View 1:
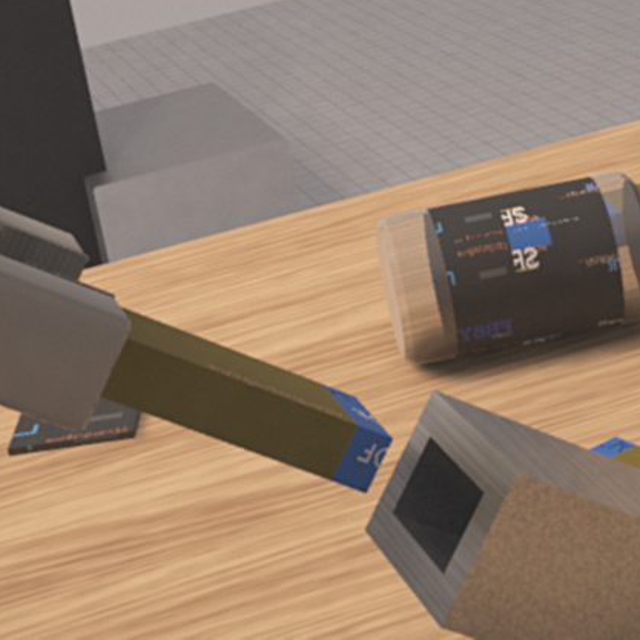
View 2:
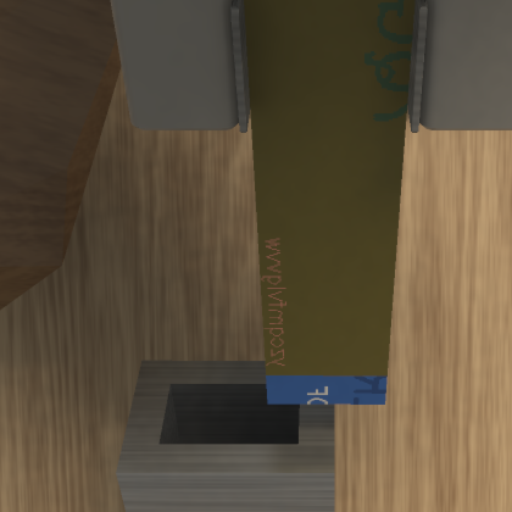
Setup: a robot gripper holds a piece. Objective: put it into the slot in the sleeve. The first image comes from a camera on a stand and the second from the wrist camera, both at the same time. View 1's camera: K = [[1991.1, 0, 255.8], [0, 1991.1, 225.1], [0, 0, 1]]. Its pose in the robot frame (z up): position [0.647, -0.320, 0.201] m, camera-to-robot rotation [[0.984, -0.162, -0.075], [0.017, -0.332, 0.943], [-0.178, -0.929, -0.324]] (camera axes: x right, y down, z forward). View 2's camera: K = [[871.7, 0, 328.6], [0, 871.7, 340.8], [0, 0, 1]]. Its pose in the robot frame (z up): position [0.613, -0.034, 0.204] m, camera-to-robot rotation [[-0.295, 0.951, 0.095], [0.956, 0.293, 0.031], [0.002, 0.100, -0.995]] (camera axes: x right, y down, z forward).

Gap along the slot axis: 8.0 mm
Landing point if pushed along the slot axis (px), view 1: [403, 459]
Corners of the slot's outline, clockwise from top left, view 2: [170, 383], [300, 384], [298, 444], [158, 444]
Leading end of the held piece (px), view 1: [361, 444]
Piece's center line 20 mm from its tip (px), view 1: [254, 404]
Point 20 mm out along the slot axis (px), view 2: [222, 325]
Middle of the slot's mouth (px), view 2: [232, 413]
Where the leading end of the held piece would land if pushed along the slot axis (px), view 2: [326, 416]
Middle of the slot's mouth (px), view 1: [436, 503]
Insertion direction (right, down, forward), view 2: [0.00, 0.74, 0.67]
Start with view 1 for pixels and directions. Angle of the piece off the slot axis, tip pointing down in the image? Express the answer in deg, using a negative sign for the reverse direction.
0
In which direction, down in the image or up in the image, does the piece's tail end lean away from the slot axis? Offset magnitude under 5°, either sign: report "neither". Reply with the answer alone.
neither
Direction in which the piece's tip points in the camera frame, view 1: [0.87, 0.36, 0.35]
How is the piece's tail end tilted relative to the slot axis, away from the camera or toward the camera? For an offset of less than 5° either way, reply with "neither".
neither
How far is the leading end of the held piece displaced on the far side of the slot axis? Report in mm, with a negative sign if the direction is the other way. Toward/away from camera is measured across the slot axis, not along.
+15.5
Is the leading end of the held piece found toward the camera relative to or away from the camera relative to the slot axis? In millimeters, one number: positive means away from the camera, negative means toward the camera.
+15.5
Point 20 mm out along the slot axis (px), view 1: [326, 463]
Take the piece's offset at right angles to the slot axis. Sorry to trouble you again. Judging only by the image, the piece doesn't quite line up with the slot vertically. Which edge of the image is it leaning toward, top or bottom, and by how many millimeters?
Top, 4.6 mm
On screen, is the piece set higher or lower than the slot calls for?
higher
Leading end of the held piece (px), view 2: [326, 383]
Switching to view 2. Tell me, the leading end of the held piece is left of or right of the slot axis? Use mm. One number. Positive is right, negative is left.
+16.1
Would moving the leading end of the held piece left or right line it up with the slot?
Left
